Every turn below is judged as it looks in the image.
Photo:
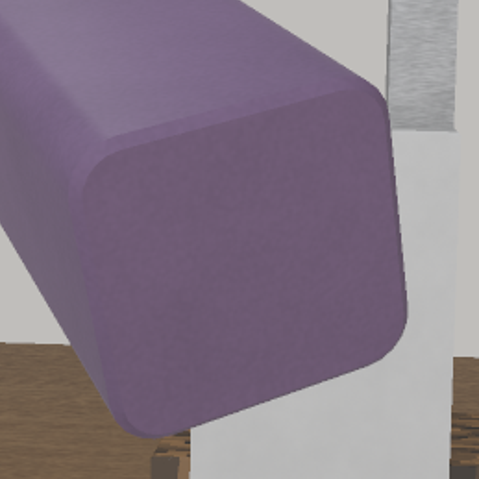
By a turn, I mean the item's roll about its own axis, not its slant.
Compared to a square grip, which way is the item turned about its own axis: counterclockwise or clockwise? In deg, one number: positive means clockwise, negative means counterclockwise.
-23
